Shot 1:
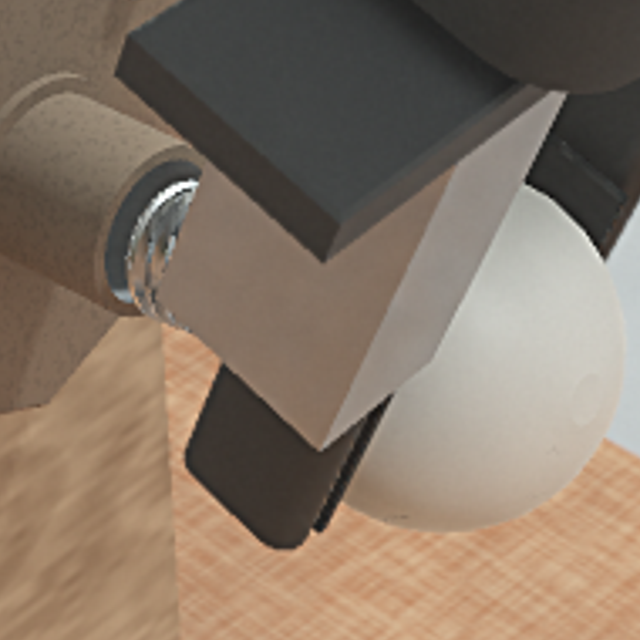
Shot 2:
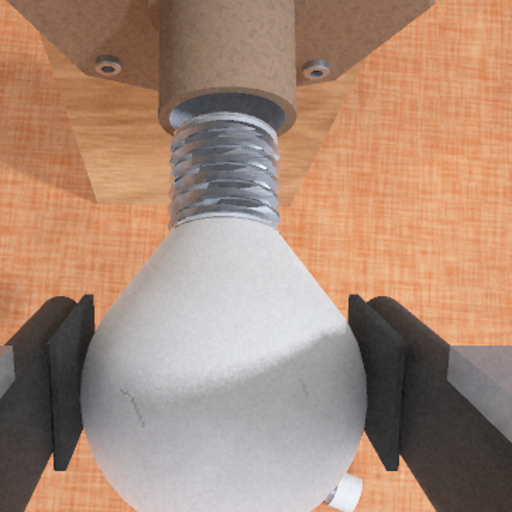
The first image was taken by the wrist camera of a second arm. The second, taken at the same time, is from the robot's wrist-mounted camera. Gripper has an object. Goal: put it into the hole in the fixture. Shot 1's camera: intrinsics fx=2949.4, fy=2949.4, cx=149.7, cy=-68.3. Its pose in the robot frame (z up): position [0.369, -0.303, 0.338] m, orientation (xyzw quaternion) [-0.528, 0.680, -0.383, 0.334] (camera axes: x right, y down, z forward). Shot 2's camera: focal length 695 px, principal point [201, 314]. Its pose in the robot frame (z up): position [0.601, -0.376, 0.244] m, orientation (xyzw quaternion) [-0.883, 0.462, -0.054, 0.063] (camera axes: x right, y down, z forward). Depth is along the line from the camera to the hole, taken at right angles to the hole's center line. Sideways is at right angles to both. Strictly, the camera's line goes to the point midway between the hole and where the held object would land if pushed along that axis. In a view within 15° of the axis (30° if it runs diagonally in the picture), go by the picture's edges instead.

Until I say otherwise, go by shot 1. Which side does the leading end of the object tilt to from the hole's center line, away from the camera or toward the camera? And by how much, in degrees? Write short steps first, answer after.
If it were straight, the object would be seen about 55° from end-on
It's seen about 49° from end-on
Its rear end leans 55 - 49 = 6° toward the camera, so its leading end points away from the camera
Answer: 6° away

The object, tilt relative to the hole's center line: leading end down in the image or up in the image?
Down

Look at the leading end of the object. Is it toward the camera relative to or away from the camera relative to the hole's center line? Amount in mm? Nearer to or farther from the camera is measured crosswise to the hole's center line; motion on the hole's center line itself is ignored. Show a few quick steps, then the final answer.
Shot 1: leading end at [174, 249], hole at [157, 231]
Shot 2: leading end at [224, 140], hole at [227, 119]
Let g be the gap along the axis, d the offset away from shot 1's camera, and s the offset downward in shot 1
s ≈ 1.0 mm
In shot 1 it looks 2.6 mm out along the axis: 0.82 g + 0.58 d = 2.6
In shot 2 it looks -0.4 mm across the axis (right is positive): 0.66 d - 0.75 s = -0.4
Solving: g = 2.8 mm, d = 0.5 mm
Answer: 0.5 mm away

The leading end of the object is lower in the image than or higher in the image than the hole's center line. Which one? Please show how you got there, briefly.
Leading end at [174, 249], hole at [157, 231]
Gap along the axis ≈ 2.8 mm
Pushed straight in, it lands at [156, 240]
Its miss has a component of 8.4 px down in the image
Scale that way ≈ 8.74 px/mm
Offset = 8.4 / 8.74 = 1.0 mm
Answer: Lower
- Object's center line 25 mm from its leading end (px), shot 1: [338, 308]
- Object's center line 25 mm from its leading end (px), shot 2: [223, 294]
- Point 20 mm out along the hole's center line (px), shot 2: [227, 246]
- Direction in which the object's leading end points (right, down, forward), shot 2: [0.02, -0.96, 0.29]
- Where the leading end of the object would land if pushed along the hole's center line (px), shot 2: [224, 122]

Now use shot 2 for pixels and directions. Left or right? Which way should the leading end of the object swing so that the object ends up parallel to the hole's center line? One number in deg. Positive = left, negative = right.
0

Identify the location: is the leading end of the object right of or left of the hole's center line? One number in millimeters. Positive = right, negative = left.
-0.4
